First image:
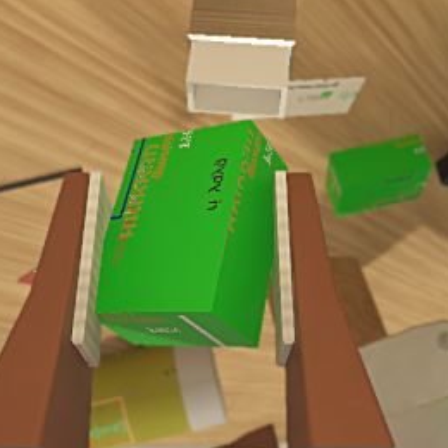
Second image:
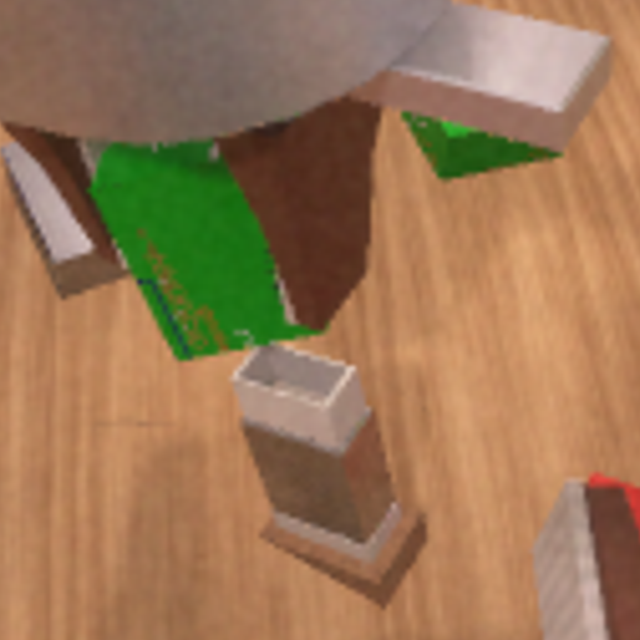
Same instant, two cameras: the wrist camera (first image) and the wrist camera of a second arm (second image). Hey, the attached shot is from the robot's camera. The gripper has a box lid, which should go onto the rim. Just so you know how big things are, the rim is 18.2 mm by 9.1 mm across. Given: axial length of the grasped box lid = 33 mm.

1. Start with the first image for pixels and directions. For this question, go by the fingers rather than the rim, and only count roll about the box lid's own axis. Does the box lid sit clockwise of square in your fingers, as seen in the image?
No
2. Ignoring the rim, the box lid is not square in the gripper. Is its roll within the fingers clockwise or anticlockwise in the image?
Anticlockwise
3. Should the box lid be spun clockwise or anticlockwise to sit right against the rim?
clockwise
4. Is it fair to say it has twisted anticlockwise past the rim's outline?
Yes
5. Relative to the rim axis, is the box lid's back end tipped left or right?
left
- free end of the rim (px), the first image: (236, 100)
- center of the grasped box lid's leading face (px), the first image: (211, 152)
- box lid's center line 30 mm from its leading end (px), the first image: (173, 312)
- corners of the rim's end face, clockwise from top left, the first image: (186, 81), (287, 88), (283, 118), (188, 111)
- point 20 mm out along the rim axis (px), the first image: (227, 194)
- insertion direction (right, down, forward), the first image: [0.09, -0.87, 0.49]
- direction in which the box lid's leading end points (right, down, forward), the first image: [0.19, -0.85, 0.49]
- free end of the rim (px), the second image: (292, 372)
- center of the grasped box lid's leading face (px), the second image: (255, 316)
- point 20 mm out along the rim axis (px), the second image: (262, 279)
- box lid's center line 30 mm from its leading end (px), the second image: (185, 157)
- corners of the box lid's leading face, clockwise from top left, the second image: (188, 301), (332, 271), (329, 334), (177, 363)
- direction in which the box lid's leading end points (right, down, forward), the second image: [0.34, 0.62, 0.71]
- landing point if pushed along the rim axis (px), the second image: (273, 368)
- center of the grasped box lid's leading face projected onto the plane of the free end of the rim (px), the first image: (217, 99)
